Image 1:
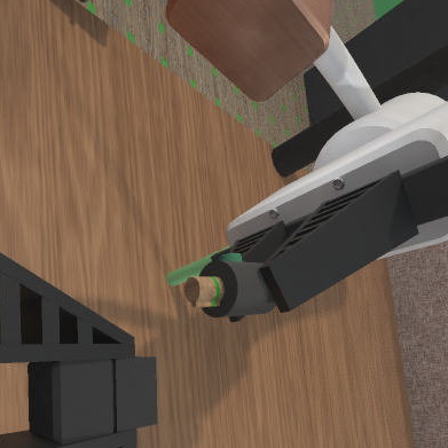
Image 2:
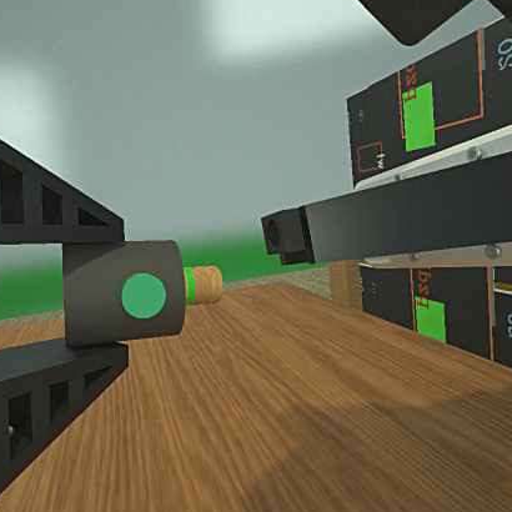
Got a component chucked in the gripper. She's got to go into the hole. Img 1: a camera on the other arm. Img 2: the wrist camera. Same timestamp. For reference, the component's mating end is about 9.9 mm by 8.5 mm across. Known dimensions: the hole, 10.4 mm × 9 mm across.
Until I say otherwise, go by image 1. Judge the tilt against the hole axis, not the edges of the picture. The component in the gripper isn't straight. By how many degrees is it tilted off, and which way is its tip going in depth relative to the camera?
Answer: 7°, tip away from the camera
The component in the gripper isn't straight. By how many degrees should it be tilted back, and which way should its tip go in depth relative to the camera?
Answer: 7°, tip toward the camera
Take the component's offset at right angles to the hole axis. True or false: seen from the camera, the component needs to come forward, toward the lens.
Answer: True
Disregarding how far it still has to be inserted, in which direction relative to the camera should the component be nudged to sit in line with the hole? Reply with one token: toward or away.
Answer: toward
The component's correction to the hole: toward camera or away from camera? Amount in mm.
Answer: Toward camera, 11 mm.
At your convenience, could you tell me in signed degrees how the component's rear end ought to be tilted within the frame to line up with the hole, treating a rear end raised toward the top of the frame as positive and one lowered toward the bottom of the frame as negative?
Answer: -6°
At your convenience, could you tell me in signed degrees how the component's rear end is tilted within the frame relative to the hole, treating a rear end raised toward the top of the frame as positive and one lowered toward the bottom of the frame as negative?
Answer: +6°
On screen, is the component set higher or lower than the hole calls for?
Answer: higher
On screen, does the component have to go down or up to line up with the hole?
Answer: Down
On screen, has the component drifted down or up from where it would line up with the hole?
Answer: Up
